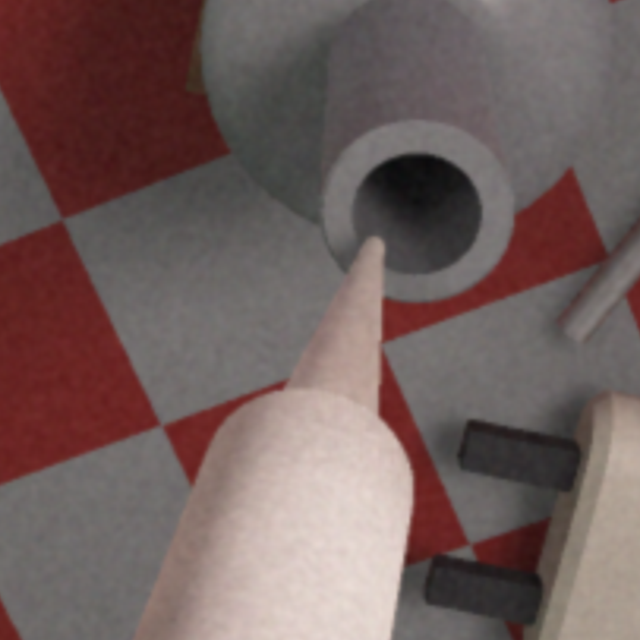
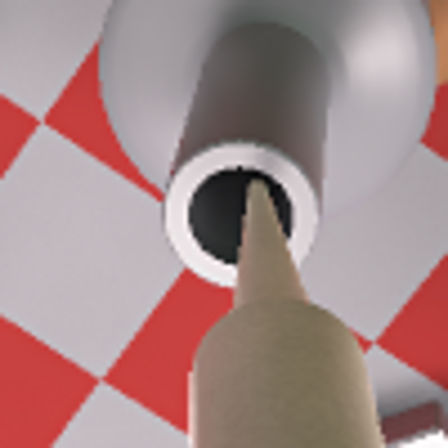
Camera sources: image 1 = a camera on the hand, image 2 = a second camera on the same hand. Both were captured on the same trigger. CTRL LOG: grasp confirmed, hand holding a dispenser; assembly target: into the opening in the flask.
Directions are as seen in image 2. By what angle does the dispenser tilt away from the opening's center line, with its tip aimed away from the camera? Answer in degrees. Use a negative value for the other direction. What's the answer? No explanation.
3
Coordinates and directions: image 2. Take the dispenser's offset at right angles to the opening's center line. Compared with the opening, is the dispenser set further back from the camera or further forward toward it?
Further forward
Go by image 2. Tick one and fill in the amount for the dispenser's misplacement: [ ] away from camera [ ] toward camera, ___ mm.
Toward camera, 4.2 mm
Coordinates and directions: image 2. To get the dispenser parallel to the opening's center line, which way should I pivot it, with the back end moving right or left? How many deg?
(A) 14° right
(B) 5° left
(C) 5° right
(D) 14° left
B
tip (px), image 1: (373, 246)
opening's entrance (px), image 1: (416, 214)
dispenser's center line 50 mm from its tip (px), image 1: (301, 507)
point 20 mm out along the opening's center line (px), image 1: (422, 301)
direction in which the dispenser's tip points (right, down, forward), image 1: [0.17, -0.29, 0.94]
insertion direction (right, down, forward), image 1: [0.07, -0.31, 0.95]
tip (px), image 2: (257, 188)
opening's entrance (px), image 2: (240, 217)
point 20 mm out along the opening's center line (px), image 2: (227, 294)
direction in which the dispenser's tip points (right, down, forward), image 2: [-0.14, -0.27, 0.95]
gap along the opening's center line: 1.8 mm
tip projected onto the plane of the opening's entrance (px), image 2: (258, 182)
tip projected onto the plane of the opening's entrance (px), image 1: (373, 239)
